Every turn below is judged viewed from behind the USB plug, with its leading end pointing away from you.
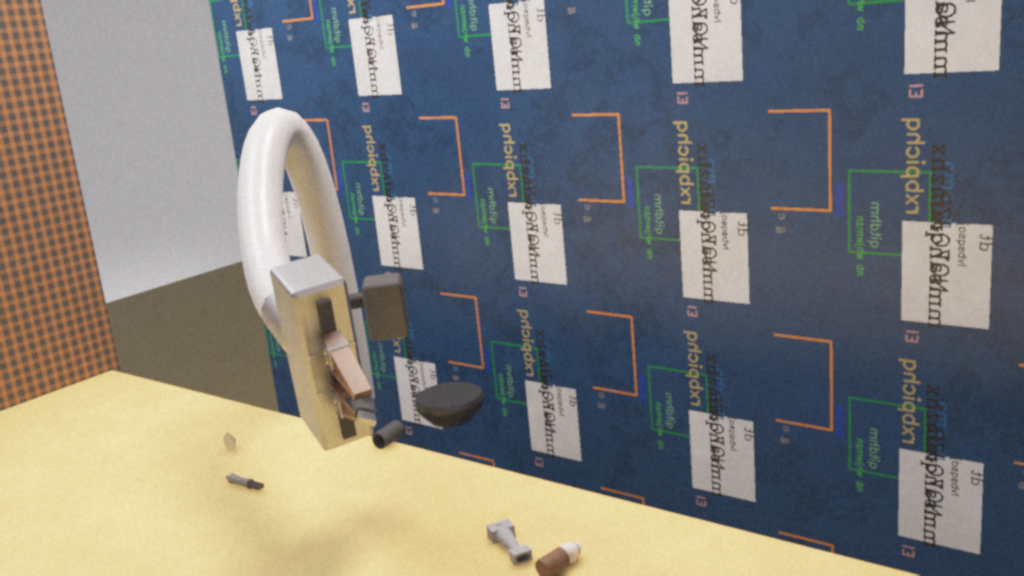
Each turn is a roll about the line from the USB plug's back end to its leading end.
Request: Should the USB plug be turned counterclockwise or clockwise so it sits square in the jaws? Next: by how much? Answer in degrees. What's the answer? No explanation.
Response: clockwise, 28°
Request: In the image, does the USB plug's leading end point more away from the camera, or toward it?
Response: toward
